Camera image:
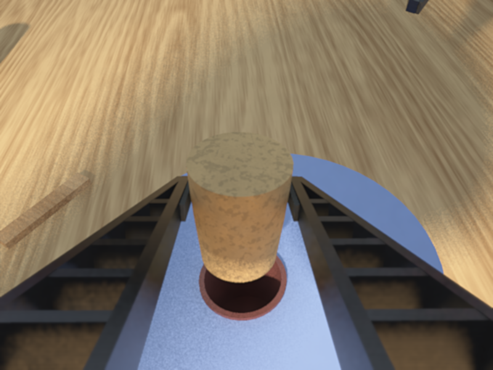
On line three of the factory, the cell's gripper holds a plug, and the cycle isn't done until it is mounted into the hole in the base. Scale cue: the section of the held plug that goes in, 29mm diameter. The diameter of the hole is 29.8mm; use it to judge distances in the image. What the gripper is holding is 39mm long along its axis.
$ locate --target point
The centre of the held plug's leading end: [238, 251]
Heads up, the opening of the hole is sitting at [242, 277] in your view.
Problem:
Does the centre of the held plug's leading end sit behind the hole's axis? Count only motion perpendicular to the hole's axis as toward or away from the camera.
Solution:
No
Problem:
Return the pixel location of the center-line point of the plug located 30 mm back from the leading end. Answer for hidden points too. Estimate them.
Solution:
[239, 185]
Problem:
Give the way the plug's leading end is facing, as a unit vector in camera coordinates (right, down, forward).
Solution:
[-0.02, 0.77, 0.64]
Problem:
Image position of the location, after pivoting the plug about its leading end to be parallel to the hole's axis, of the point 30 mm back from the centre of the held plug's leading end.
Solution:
[233, 190]
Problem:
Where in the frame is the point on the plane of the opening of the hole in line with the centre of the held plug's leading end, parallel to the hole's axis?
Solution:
[241, 282]
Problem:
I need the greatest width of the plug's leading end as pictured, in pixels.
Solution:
75 px
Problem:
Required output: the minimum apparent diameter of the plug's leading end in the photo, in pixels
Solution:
57 px
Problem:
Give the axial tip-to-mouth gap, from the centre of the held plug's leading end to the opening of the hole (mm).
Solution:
20 mm
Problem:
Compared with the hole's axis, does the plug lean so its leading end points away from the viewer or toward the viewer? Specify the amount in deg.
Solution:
Toward, 4°
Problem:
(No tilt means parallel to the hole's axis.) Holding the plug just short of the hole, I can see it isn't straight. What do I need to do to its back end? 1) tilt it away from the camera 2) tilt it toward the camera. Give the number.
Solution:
2
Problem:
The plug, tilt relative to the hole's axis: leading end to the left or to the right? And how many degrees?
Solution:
Left, 4°
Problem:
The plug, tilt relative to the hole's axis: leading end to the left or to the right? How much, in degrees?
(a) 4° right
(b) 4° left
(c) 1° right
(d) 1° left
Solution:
b
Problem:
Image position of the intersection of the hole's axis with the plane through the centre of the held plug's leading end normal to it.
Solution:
[240, 246]
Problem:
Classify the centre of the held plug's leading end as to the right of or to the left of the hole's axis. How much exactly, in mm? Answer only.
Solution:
Left, 1 mm
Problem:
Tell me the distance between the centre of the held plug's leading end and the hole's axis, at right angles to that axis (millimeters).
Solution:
2 mm
